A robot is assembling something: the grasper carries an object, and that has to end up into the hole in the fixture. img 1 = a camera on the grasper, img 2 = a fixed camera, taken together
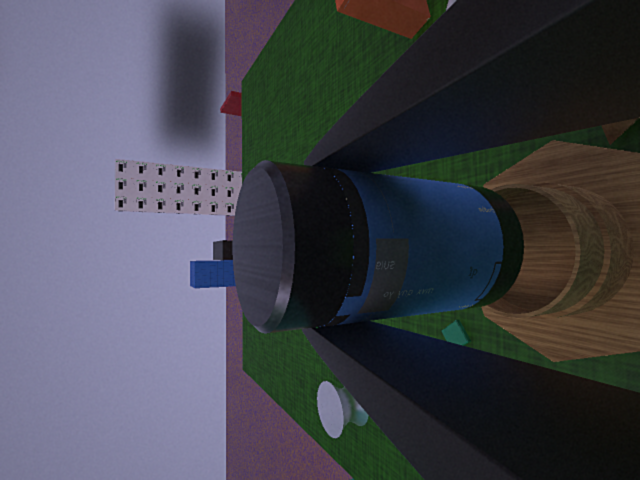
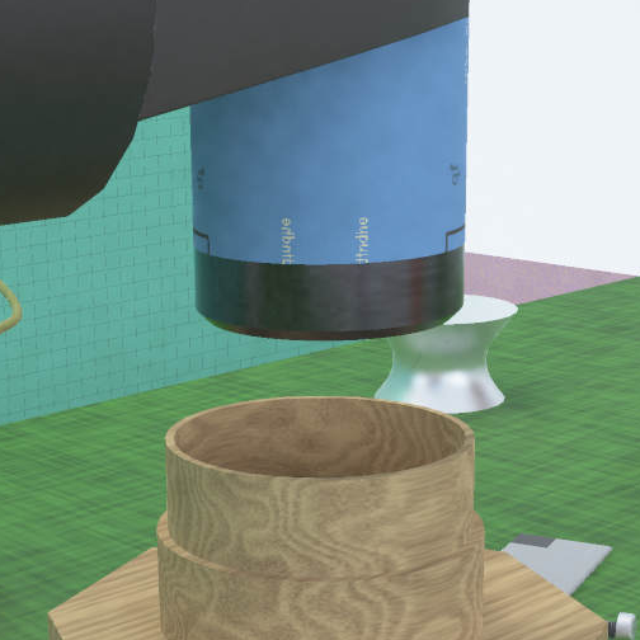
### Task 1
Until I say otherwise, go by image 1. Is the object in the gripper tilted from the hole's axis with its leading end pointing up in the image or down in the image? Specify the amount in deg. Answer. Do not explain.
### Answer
0°

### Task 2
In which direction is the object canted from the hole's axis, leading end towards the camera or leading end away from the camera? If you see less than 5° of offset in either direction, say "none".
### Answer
none

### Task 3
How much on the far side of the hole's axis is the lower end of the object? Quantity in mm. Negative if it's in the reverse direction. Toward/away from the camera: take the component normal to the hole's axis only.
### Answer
0.9

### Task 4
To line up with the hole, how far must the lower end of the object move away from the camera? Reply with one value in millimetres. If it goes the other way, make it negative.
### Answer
-0.9
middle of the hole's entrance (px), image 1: (506,250)
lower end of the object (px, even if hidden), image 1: (468,246)
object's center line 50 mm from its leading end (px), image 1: (363,246)
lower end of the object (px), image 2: (328,314)
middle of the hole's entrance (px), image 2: (318,434)
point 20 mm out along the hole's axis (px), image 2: (317,325)
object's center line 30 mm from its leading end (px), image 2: (327,142)
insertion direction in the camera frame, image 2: [0.03, 0.96, 0.26]
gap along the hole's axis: 22.1 mm
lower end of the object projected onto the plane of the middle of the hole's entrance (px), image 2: (328,435)
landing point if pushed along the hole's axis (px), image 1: (504,246)
